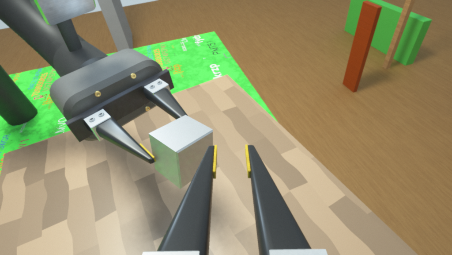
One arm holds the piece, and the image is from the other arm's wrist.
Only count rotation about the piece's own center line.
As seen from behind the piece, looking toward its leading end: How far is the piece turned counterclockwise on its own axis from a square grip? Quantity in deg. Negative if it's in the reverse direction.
12.1
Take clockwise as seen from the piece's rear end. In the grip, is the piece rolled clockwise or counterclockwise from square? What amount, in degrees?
12.1 degrees counterclockwise
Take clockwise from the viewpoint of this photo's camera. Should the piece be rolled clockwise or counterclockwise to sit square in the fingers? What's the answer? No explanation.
Counterclockwise
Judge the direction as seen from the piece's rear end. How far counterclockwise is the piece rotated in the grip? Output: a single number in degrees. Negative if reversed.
12.1
